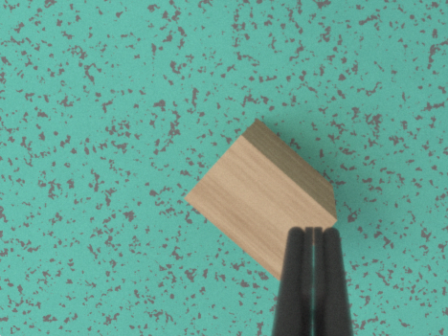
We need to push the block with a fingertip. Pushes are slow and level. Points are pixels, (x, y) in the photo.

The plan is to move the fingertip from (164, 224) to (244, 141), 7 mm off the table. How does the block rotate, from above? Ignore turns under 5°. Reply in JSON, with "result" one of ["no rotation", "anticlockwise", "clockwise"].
{"result": "clockwise"}
